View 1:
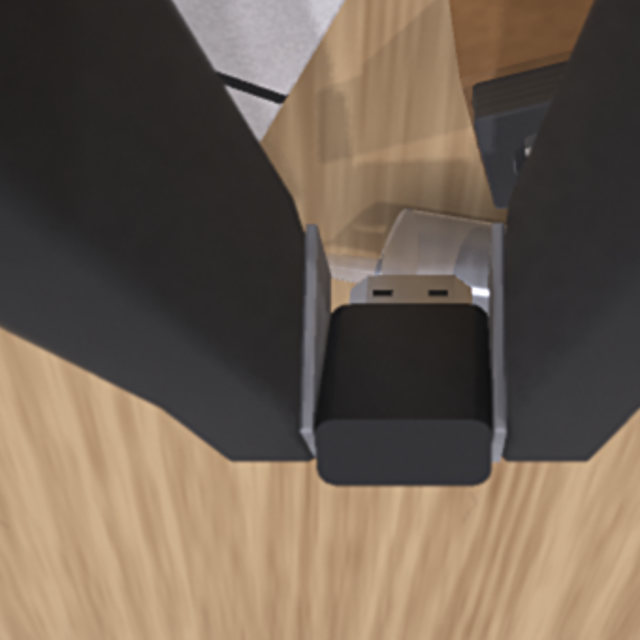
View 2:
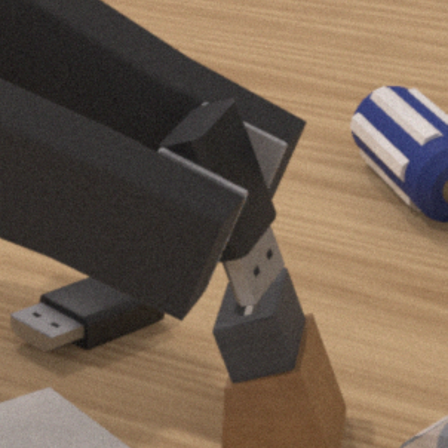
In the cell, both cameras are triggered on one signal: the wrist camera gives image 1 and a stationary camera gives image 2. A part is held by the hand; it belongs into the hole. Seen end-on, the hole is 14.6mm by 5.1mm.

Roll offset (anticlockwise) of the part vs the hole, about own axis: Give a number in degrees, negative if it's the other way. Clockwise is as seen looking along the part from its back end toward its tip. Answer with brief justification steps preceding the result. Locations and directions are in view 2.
Across its tip, its midline runs from (247, 288) to (271, 285)
Matched to the hole, that would run from (246, 290) to (272, 283)
So it's rolled about 14° clockwise
Answer: -14
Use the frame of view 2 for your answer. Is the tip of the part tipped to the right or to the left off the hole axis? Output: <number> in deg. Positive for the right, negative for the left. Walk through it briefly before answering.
Tip at (259, 286)
30 mm back along its center line: (199, 125)
If it were straight, that would be at (199, 125)
The difference has a component of 0.0 px to the left
At about 6.26 px/mm, that's 0.0 / 6.26 = 0.0 mm
Its back end leans asin(0.0 / 30) = 0° that way
Answer: 0
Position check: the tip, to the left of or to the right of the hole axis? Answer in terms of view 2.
Right
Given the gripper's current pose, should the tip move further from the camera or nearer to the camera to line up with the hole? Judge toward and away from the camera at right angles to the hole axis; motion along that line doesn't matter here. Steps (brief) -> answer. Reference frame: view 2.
View 2: tip at (259, 286), hole at (249, 297)
View 1: tip at (411, 291), hole at (574, 146)
Let g be the gap along the axis, d the offset away from view 2's camera, and s the offset to the right in view 2
s ≈ 2.2 mm
In view 2 it looks 1.2 mm out along the axis: 0.93 g + 0.38 d = 1.2
In view 1 it looks -21.3 mm across the axis (right is positive): 0.96 d + 0.28 s = -21.3
Solving: g = 10.6 mm, d = -22.8 mm
Answer: Further
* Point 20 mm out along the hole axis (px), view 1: (589, 227)
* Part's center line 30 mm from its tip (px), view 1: (403, 449)
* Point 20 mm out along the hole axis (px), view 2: (213, 200)
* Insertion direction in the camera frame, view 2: [0.38, 0.87, 0.32]
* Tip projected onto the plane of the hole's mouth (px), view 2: (279, 341)
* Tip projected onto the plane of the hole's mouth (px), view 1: (413, 247)
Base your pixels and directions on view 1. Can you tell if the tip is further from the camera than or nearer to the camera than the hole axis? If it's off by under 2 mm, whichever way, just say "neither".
Further
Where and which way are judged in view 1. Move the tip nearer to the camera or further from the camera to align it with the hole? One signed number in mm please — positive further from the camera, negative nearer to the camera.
-11.7
